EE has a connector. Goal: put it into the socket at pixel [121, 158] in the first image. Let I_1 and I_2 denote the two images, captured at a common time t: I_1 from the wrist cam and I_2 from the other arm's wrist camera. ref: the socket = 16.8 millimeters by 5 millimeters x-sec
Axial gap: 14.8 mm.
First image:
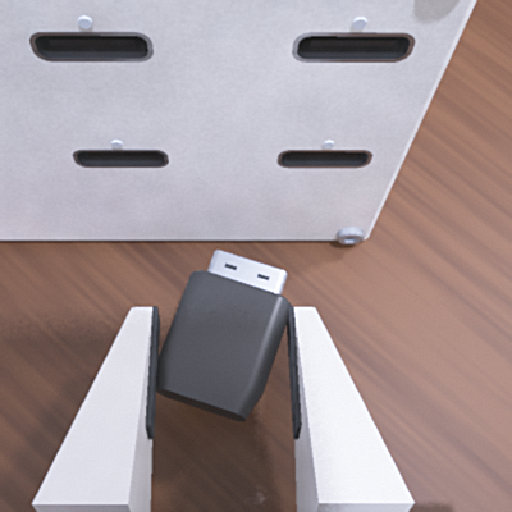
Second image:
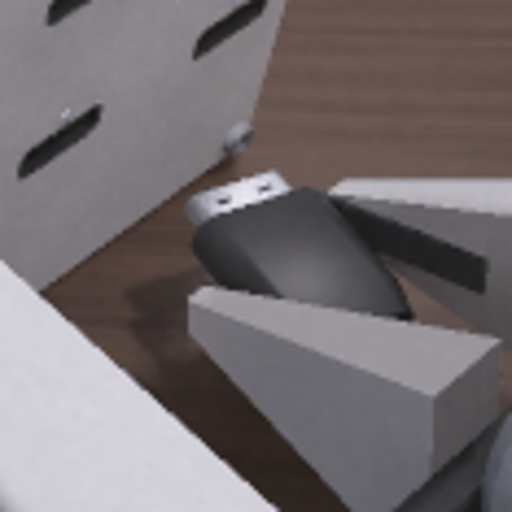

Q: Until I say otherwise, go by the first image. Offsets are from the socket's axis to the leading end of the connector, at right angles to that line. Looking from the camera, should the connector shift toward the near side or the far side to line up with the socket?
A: Near side

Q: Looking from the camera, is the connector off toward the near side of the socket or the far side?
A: Far side
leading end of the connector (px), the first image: (251, 263)
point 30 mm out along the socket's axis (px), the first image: (114, 304)
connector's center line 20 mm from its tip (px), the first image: (220, 349)
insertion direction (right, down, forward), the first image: [0.00, -0.96, 0.29]
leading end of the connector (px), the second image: (230, 191)
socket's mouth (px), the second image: (60, 141)
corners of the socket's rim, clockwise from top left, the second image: (23, 156), (100, 103), (95, 127), (18, 179)
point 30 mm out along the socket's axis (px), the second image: (225, 258)
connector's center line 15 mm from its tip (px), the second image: (287, 259)
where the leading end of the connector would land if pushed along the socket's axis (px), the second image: (154, 139)
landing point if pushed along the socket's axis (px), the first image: (250, 200)

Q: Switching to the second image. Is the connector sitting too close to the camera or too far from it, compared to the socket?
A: Too far

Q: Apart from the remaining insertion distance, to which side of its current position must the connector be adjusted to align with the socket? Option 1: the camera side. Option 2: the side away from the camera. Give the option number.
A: 1
